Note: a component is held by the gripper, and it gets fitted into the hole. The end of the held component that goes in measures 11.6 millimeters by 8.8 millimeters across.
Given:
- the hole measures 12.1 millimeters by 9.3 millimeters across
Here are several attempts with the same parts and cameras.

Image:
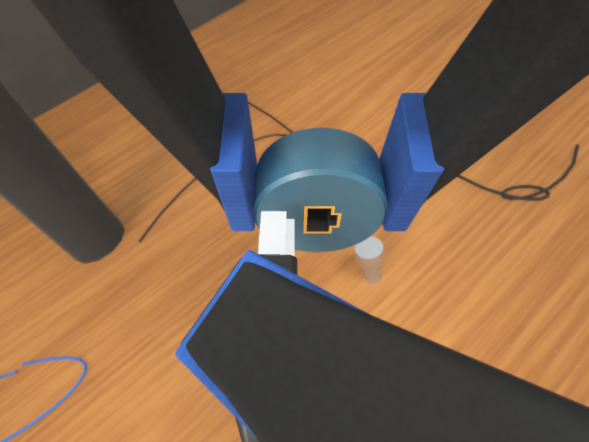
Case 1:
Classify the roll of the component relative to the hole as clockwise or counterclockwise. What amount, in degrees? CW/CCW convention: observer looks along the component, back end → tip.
0°
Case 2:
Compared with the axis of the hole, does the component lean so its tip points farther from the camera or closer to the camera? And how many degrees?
0°
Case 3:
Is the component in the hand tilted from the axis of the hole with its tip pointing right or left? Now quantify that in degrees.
0°
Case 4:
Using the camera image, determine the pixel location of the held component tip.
[274, 223]
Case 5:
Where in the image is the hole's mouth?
[318, 220]
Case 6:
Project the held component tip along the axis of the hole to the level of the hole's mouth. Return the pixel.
[275, 202]
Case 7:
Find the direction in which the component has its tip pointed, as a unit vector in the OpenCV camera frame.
[0.00, -0.80, 0.60]
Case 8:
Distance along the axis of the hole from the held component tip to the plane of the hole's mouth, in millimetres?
7.5 mm

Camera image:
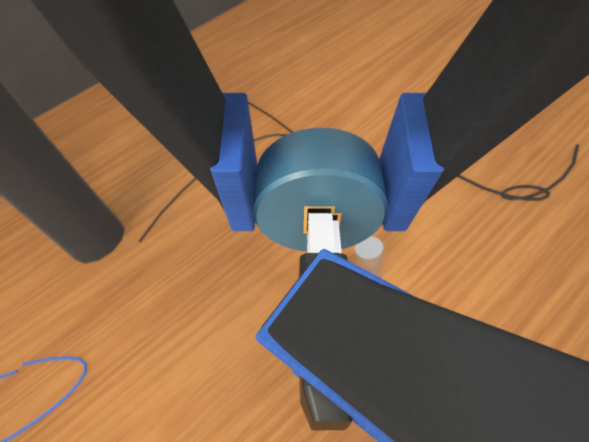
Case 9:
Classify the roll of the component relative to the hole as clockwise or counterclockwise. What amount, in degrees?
clockwise, 1°
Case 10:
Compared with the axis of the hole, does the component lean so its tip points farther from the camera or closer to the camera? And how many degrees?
farther, 1°
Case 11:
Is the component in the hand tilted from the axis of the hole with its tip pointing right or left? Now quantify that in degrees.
0°
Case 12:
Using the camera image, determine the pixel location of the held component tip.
[319, 224]
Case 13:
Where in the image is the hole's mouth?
[318, 220]
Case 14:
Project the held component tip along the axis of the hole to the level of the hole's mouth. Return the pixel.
[318, 217]
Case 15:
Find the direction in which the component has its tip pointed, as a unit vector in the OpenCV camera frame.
[-0.01, -0.80, 0.60]
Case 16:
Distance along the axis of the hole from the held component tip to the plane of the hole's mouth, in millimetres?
2.9 mm

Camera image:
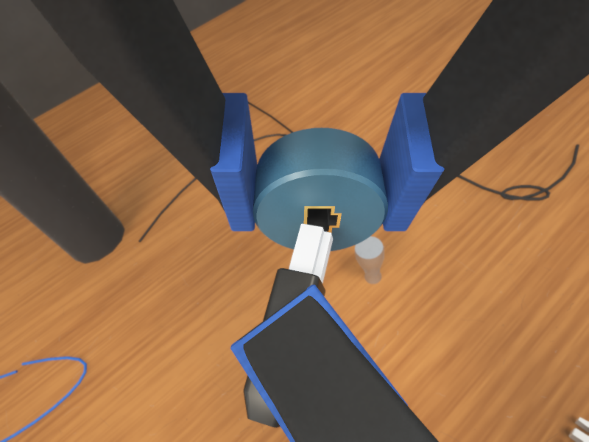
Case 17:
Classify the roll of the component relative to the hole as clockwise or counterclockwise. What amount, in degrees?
counterclockwise, 9°
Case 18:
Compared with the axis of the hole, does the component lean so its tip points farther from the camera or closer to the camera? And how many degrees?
closer, 14°
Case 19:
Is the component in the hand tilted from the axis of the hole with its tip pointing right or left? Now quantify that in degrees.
right, 16°
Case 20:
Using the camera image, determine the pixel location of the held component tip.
[314, 232]
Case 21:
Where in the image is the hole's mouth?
[318, 220]
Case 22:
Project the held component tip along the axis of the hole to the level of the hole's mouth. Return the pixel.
[314, 224]
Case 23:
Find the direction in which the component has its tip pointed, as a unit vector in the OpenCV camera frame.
[0.25, -0.90, 0.35]
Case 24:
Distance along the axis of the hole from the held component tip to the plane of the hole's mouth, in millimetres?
2.8 mm

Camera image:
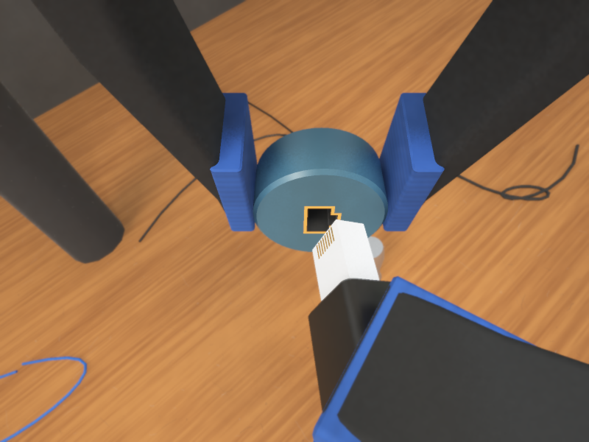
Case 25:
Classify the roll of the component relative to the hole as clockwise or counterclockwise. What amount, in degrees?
clockwise, 23°
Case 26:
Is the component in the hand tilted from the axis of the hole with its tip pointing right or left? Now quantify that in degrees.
left, 7°
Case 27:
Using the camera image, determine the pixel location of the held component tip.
[336, 236]
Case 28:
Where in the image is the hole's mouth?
[318, 220]
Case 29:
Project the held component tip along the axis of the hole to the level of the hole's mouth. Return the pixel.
[330, 161]
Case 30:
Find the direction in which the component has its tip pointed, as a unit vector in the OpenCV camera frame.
[-0.12, -0.80, 0.59]
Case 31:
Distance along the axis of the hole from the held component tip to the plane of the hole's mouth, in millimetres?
22.9 mm

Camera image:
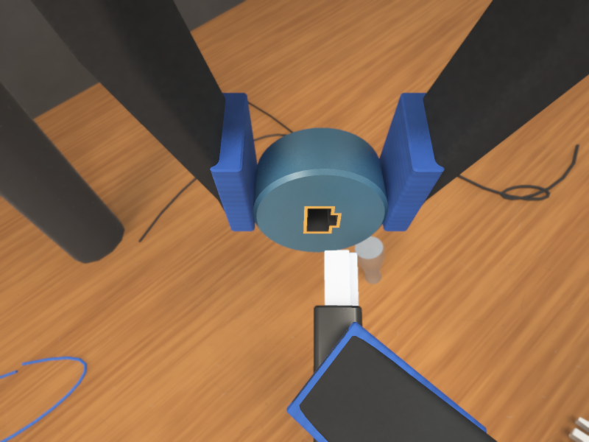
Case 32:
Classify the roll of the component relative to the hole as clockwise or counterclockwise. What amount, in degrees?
counterclockwise, 7°
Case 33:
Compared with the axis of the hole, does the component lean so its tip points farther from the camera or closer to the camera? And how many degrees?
closer, 19°
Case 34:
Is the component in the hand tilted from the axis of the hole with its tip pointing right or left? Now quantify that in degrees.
right, 3°
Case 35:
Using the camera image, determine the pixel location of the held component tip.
[337, 254]
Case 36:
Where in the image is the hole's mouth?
[318, 220]
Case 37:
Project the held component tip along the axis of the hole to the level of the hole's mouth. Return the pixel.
[334, 220]
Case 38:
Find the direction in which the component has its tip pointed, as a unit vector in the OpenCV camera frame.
[0.02, -0.96, 0.29]
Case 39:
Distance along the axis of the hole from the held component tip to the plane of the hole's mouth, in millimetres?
12.2 mm

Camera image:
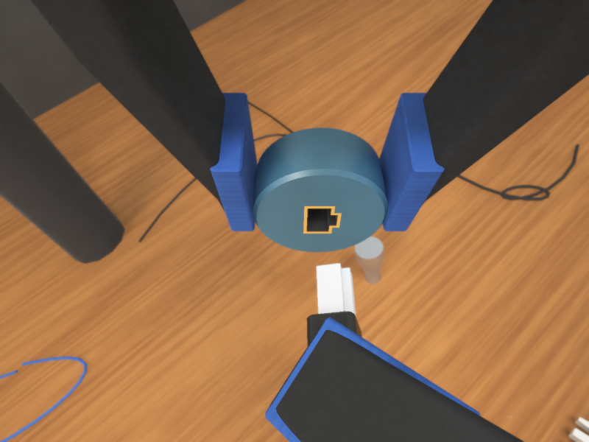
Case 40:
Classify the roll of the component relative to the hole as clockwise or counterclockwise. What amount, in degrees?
counterclockwise, 15°
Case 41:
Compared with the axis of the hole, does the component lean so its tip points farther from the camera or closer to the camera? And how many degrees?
closer, 2°
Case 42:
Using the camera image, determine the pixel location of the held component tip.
[331, 273]
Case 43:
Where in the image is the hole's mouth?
[318, 220]
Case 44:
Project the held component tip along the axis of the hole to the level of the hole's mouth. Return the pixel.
[328, 228]
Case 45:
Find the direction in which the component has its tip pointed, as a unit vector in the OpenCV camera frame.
[0.00, -0.83, 0.56]
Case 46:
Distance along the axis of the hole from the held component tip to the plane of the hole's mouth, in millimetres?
15.8 mm

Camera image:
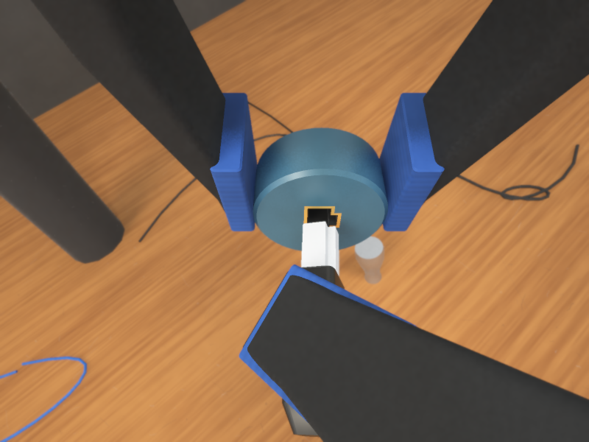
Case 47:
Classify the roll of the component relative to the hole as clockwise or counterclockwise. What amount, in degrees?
counterclockwise, 16°
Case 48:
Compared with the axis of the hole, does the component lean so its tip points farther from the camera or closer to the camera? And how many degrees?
closer, 5°
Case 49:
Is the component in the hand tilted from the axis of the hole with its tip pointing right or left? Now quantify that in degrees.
right, 3°
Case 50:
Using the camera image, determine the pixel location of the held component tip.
[318, 231]
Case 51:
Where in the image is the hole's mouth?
[318, 220]
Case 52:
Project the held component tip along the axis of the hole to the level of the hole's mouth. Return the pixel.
[318, 220]
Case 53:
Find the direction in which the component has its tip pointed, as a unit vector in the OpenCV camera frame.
[0.05, -0.86, 0.51]
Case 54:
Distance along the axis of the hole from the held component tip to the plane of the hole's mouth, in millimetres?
4.2 mm

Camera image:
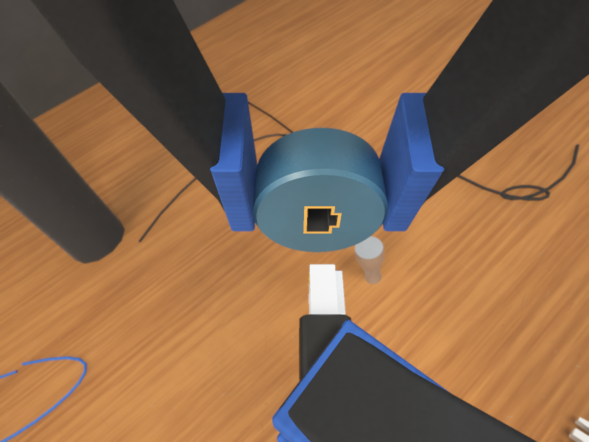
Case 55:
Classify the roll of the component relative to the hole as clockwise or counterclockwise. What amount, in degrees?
0°
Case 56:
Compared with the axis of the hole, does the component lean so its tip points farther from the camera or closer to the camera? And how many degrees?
0°
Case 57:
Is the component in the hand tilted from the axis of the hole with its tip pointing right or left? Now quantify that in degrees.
0°
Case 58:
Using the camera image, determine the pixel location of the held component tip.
[321, 274]
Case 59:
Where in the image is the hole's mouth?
[318, 220]
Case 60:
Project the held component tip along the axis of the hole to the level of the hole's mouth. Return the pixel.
[318, 220]
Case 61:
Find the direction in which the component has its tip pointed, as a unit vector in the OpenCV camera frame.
[0.00, -0.81, 0.59]
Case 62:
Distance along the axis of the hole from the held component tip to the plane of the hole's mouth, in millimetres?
18.7 mm
